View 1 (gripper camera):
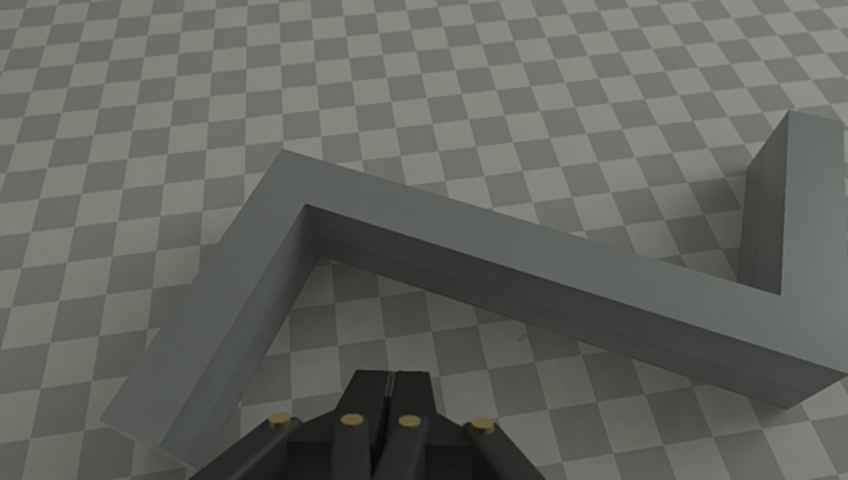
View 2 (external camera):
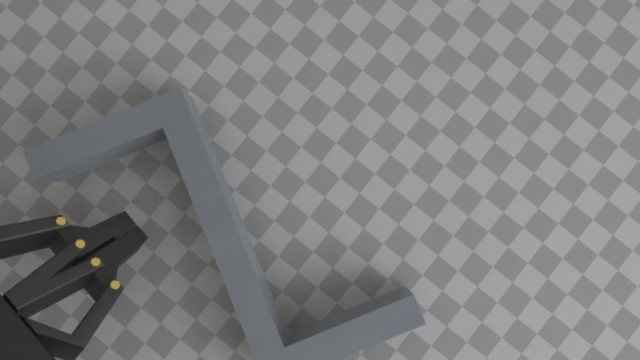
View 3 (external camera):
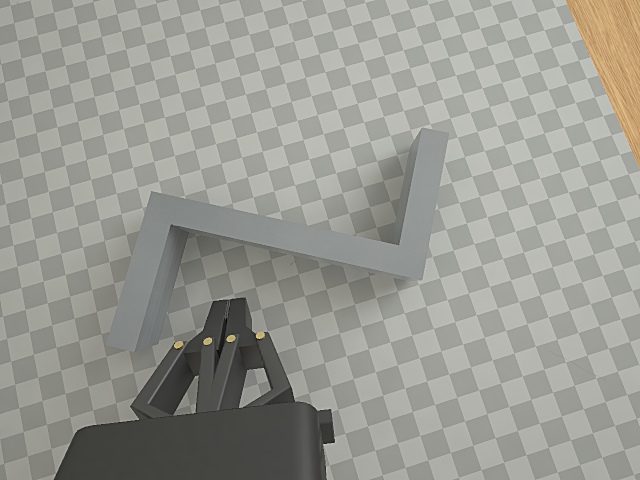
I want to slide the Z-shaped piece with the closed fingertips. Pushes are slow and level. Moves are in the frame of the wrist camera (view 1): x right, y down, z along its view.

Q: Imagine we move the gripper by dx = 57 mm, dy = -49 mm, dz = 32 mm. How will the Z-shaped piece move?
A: It slides along with almost no turn.
